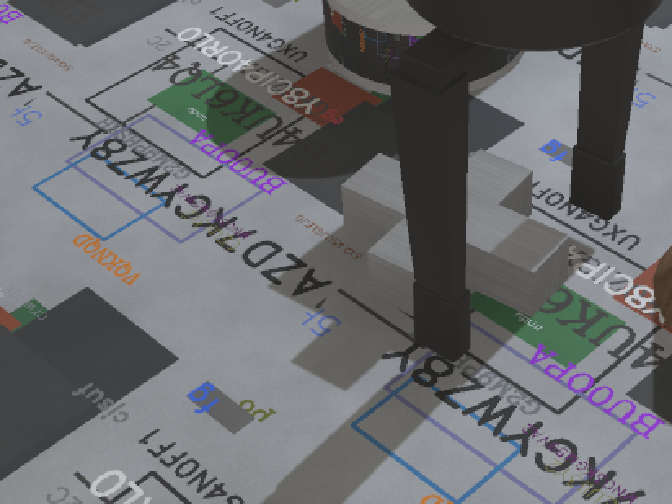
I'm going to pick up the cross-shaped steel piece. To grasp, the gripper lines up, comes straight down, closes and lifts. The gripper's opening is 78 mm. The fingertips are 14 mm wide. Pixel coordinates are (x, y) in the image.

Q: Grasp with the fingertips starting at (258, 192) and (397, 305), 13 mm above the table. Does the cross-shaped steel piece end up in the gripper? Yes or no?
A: No
